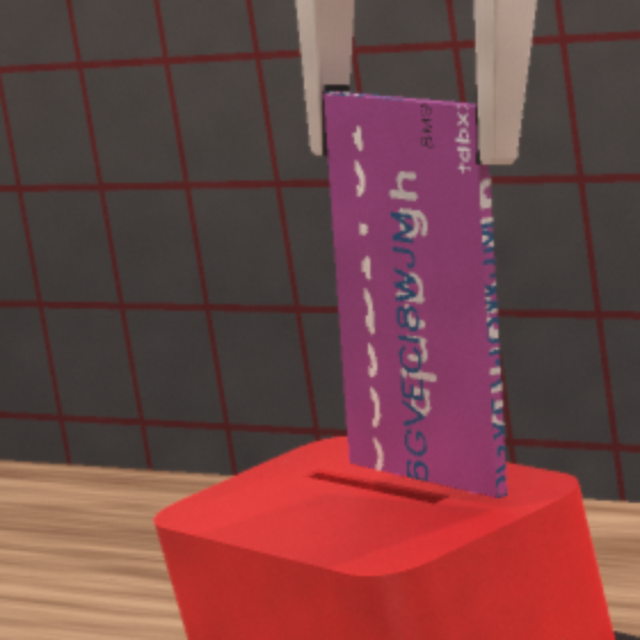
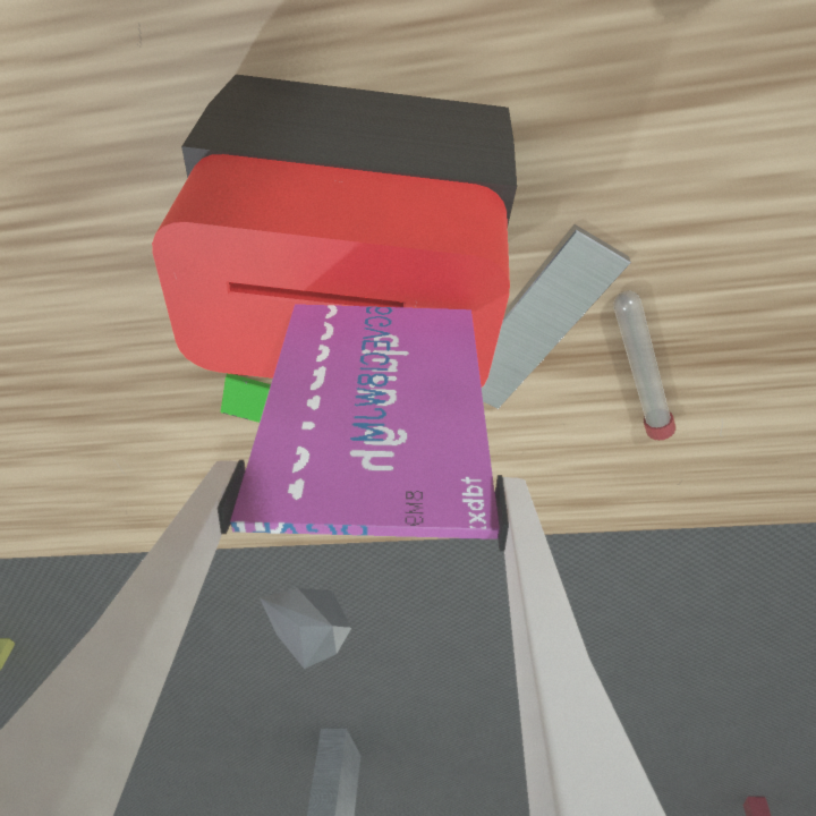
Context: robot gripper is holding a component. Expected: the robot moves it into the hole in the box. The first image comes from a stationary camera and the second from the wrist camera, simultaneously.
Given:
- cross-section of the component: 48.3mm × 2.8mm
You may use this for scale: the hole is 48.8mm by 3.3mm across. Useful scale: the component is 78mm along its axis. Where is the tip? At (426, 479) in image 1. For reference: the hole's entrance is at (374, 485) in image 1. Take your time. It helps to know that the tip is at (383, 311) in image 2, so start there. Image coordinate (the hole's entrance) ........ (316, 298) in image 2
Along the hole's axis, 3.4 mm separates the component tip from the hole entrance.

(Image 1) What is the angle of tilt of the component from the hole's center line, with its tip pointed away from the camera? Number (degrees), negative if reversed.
-3

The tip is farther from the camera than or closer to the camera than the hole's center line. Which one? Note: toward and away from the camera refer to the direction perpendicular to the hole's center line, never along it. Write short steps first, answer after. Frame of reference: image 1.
Image 1: tip at (426, 479), hole at (374, 485)
Image 2: tip at (383, 311), hole at (316, 298)
Let g be the gap along the axis, d the offset away from image 1's camera, and s the offset to the right in image 1
s ≈ 10.8 mm
In image 1 it looks -1.5 mm out along the axis: 0.96 g + 0.3 d = -1.5
In image 2 it looks 18.4 mm across the axis (right is positive): -0.95 d + 0.32 s = 18.4
Solving: g = 3.4 mm, d = -15.7 mm
=> closer

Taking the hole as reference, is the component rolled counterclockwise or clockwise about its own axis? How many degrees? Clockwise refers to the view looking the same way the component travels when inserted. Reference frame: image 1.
counterclockwise, 4°
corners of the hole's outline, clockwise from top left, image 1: (305, 475), (317, 469), (447, 496), (434, 502)
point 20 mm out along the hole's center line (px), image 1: (351, 397)
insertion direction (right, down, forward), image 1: [0.23, 0.91, 0.34]
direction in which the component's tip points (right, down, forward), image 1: [0.06, 0.96, 0.28]
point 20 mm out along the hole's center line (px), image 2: (303, 347)
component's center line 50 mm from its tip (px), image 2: (373, 429)
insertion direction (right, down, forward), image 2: [0.07, -0.75, 0.66]
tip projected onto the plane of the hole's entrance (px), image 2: (384, 303)
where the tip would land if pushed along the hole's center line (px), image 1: (430, 494)
